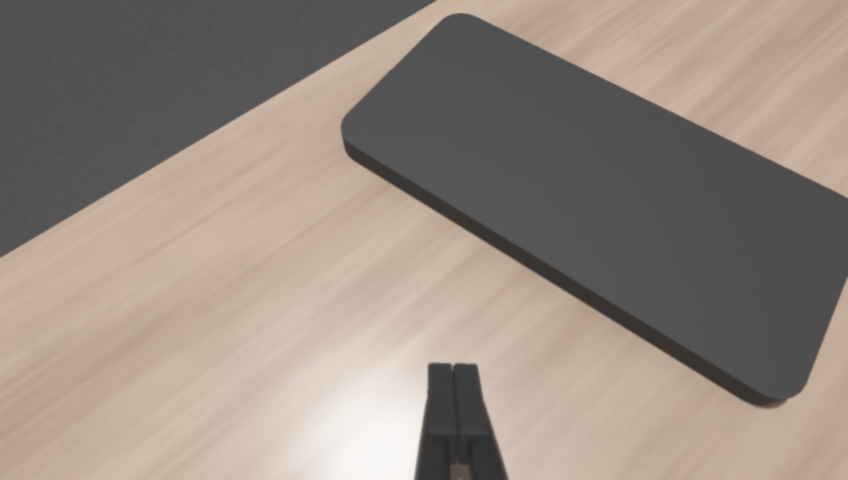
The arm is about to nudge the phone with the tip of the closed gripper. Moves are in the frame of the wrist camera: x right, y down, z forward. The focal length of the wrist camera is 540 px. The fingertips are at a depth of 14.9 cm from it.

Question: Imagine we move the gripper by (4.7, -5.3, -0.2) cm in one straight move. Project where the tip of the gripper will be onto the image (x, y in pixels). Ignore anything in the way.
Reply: (624, 182)

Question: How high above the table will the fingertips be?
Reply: 3.1 cm

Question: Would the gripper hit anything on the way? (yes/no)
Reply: no
